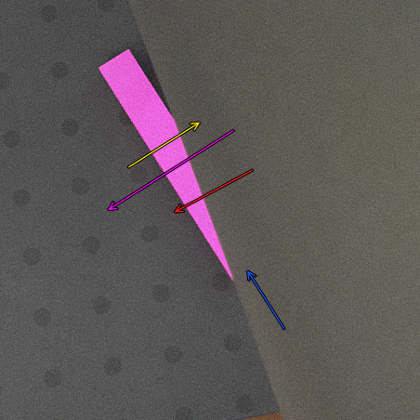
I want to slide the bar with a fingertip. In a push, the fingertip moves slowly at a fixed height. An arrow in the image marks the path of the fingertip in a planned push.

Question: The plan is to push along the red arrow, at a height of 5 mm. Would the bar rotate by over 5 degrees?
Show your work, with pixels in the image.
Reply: The push goes from (252, 170) to (175, 211).
In the image, it goes mostly left.
The center of mass is at (183, 169).
The push's line passes below the center of mass.
Pushing left, below the center of mass, turns it clockwise.
Answer: Yes.
